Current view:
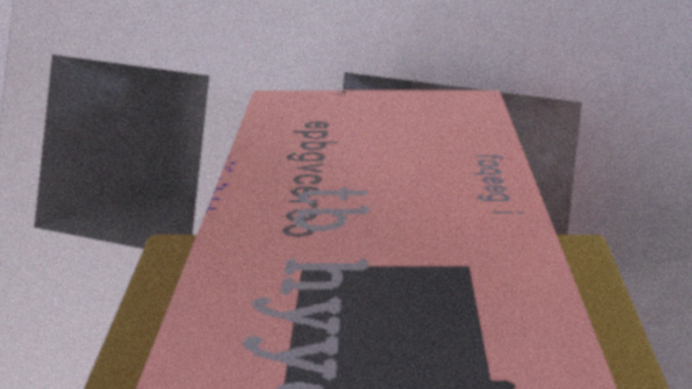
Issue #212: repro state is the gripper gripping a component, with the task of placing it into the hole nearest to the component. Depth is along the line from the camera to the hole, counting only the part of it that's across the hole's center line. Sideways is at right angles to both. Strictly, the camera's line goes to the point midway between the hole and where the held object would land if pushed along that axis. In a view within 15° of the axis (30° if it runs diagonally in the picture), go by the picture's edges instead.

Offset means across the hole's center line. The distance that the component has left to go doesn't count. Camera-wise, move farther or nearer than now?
Nearer

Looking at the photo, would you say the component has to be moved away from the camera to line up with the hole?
No

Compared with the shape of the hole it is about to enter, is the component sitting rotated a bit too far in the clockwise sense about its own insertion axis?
No

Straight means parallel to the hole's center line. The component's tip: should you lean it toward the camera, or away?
toward

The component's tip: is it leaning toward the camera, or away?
away

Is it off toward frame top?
Yes

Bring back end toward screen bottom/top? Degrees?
Toward screen top, 21.7°
